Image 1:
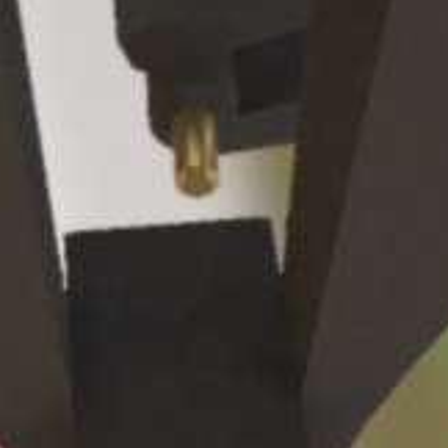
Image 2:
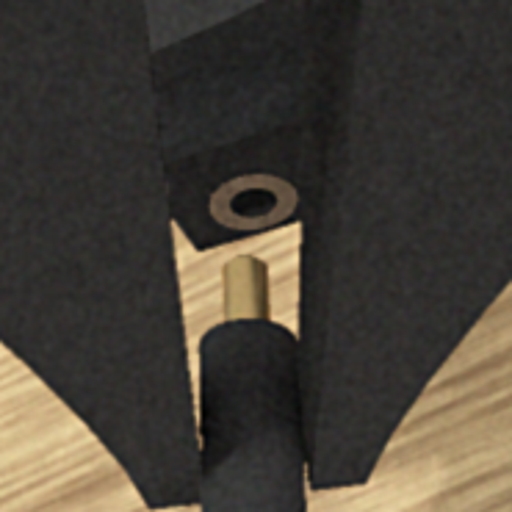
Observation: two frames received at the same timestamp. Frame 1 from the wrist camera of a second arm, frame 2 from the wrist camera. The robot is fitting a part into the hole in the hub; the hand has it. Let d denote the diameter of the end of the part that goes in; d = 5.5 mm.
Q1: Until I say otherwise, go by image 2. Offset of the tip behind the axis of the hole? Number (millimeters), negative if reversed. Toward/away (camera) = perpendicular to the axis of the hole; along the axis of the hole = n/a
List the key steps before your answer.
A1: Image 2: tip at (245, 264), hole at (253, 203)
Image 1: tip at (197, 187), hole at (144, 289)
Let g be the gap along the axis, d the offset away from image 2's camera, and s the offset to the right in image 2
s ≈ -2.0 mm
In image 2 it looks 6.8 mm out along the axis: 0.8 g + 0.6 d = 6.8
In image 1 it looks 7.5 mm across the axis (right is positive): -0.97 d - 0.25 s = 7.5
Solving: g = 13.9 mm, d = -7.2 mm
Answer: -7.2
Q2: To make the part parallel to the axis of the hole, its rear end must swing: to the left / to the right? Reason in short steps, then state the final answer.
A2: Tip at (245, 264)
30 mm back along its center line: (253, 498)
If it were straight, that would be at (275, 499)
The difference has a component of 20.9 px to the left
At about 9.37 px/mm, that's 20.9 / 9.37 = 2.2 mm
Its rear end leans asin(2.2 / 30) = 4° that way, so its tip points to the right
Answer: Right
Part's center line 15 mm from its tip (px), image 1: (191, 96)
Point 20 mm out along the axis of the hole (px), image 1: (130, 151)
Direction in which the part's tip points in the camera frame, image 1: [0.06, 0.87, -0.49]
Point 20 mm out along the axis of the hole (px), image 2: (271, 338)
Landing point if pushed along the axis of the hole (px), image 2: (232, 168)
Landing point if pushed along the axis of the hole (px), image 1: (210, 283)
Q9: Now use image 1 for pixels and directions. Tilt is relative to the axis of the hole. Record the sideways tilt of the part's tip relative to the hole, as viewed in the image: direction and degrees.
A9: Left, 3°
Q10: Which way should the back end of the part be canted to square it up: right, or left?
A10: It should be canted left.
